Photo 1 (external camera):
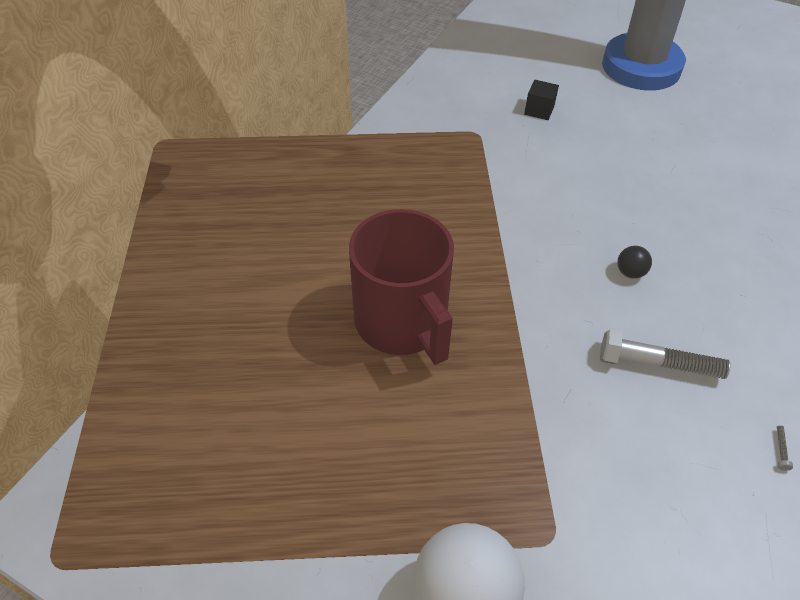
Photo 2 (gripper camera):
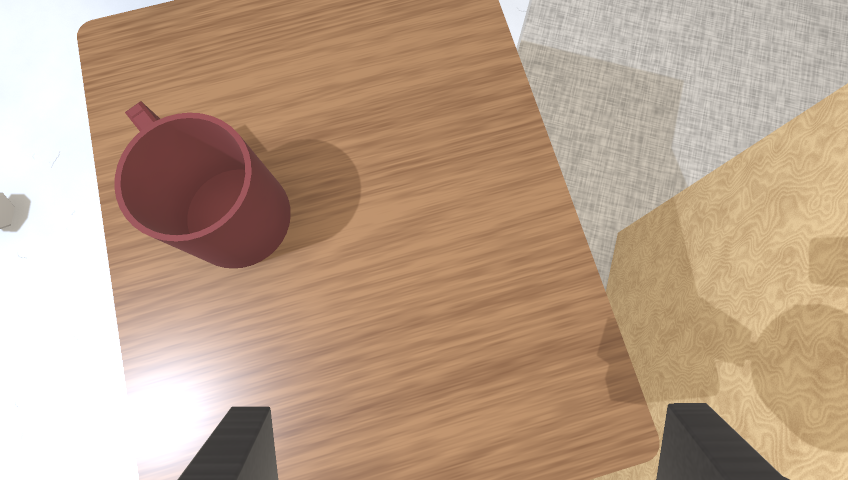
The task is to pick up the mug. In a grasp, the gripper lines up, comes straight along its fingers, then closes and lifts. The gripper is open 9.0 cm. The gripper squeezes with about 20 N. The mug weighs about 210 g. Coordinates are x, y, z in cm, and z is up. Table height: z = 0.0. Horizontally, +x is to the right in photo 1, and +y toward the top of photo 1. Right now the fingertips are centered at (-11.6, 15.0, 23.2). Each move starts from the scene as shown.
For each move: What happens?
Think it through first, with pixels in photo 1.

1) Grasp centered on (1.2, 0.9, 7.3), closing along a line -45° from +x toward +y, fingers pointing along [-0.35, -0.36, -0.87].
Open fingertips: (374, 218) and (459, 280)
Their height above the table: 7.3 cm
Way in: clear.
The fingers overlap it by 2.3 cm from their tips.
Width at the pads: 7.5 cm
Once gripped, the pads press on it about 10° from head-on.
Weight: about 210 g
Center of mass: (404, 293)
The pads can hold that.
Answer: It's held firmly, and lifts cleanly.

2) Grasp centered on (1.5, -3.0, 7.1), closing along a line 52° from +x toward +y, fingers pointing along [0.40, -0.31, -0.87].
Open fingertips: (381, 328) and (455, 253)
Their height above the table: 7.1 cm
Way in: a finger hits the mug at (438, 221).
Answer: A finger hits the mug on the way in.

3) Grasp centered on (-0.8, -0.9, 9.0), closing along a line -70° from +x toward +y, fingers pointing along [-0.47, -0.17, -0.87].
Open fingertips: (369, 208) and (410, 295)
Their height above the table: 9.0 cm
Way in: clear.
The fingers overlap it by 0.3 cm from their tips.
Width at the pads: 7.6 cm
Once gripped, the pads press on it head-on.
Weight: about 210 g
Center of mass: (404, 293)
The pads can hold that.
Answer: It's held firmly, and lifts cleanly.
